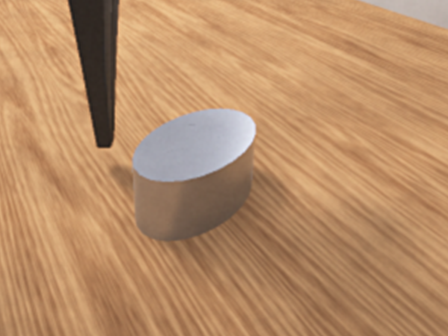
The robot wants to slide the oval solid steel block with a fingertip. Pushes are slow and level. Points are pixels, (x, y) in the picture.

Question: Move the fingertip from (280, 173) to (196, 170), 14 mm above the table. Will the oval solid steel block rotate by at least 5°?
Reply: Yes
